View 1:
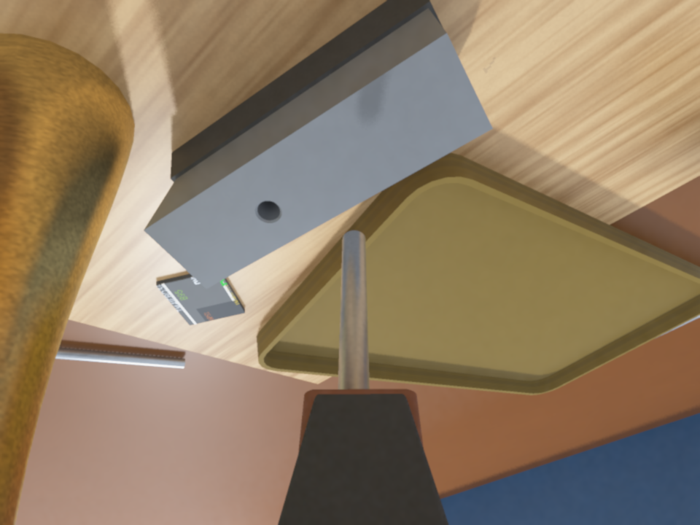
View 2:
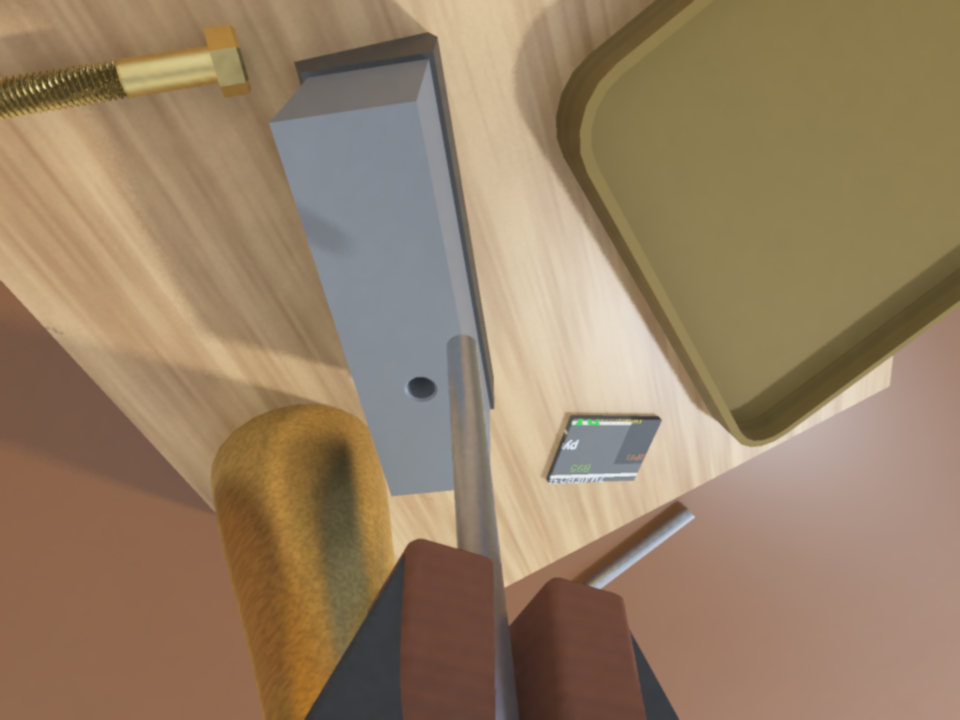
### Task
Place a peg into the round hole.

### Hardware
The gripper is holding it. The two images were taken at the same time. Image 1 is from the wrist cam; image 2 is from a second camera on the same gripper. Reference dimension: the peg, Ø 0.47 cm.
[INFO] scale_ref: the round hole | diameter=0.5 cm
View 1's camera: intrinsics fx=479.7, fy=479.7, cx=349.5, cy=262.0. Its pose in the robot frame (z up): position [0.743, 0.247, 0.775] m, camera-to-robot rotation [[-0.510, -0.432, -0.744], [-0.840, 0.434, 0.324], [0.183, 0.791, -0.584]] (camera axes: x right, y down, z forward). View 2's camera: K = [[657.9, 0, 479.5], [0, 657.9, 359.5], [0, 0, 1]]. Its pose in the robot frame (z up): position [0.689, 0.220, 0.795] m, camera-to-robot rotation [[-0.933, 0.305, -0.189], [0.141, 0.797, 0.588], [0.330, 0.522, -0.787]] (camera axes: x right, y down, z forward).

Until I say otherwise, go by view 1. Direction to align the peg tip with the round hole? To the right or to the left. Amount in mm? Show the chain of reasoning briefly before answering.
Tip at (354, 239), round hole at (268, 211)
Gap along the axis ≈ 10.9 mm
Pushed straight in, it lands at (353, 211)
Its miss has a component of 84.5 px to the right
Scale that way ≈ 4.57 px/mm
Offset = 84.5 / 4.57 = 18.5 mm
Answer: Left, 18.5 mm
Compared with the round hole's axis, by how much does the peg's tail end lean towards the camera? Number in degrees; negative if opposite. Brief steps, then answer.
If it were straight, the peg would be seen about 34° from end-on
It's seen about 39° from end-on
Its tail end leans 39 - 34 = 5° further from the camera, so its tip points nearer to the camera
Answer: -5
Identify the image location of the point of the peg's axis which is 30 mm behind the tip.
(353, 361)
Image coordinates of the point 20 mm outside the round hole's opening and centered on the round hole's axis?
(253, 266)
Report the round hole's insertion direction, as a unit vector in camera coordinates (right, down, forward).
[0.00, -0.60, 0.80]
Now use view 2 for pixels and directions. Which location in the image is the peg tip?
(461, 346)
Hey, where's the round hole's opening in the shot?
(420, 389)
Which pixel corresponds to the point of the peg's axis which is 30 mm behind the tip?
(474, 506)
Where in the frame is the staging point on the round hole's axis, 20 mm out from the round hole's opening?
(411, 470)
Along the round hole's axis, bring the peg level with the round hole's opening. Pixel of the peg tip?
(463, 308)
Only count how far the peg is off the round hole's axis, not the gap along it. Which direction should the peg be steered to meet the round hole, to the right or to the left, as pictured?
It should be steered to the left.
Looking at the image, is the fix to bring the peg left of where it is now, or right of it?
The fix is to bring it left.
